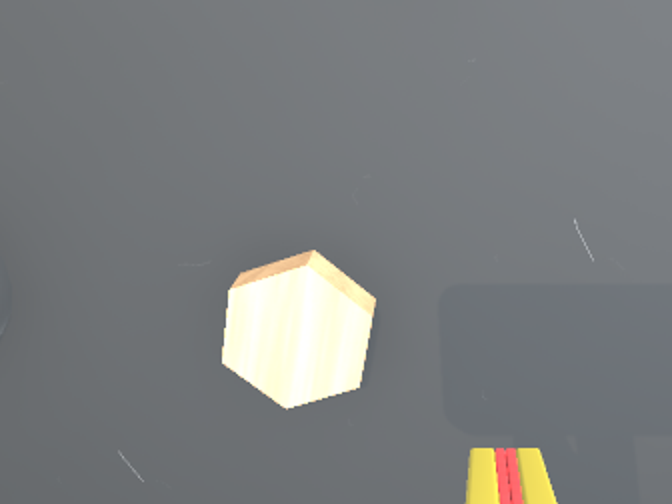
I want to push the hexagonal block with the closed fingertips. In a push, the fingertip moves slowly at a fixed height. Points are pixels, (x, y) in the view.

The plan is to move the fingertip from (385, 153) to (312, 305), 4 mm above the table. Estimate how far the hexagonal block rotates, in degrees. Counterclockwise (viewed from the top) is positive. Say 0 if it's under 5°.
0
